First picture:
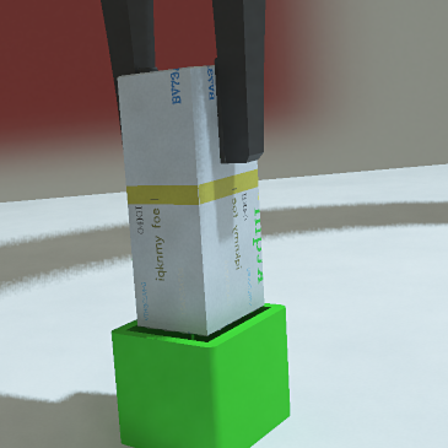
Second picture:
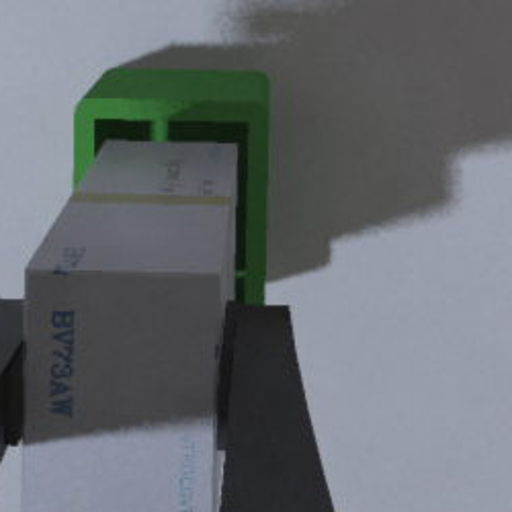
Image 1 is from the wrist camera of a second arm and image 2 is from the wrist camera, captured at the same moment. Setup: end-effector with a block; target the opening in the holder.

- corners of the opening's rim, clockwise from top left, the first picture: [125, 330], [193, 298], [271, 307], [207, 342]
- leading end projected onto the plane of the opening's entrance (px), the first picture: [202, 317]
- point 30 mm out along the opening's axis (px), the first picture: [192, 210]
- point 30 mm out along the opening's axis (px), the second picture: [151, 286]
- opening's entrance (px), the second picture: [169, 225]
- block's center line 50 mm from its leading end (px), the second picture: [136, 353]
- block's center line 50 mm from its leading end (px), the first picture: [190, 133]
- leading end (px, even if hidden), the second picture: [170, 234]

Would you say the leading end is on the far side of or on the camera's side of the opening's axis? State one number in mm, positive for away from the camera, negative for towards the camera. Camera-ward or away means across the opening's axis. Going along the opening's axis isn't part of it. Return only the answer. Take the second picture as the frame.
1

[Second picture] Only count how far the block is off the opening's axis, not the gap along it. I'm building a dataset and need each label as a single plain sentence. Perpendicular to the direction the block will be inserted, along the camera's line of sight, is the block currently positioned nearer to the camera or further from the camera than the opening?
It is positioned further from the camera.

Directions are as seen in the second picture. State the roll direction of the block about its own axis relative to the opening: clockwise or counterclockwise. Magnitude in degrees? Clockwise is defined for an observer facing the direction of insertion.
0 deg
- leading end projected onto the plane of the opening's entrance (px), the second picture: [170, 234]

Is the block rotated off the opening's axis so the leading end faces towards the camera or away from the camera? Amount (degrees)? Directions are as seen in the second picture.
0 deg
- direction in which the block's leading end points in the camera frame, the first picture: [0.10, 0.98, 0.18]
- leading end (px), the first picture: [202, 316]
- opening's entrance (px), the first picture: [199, 318]
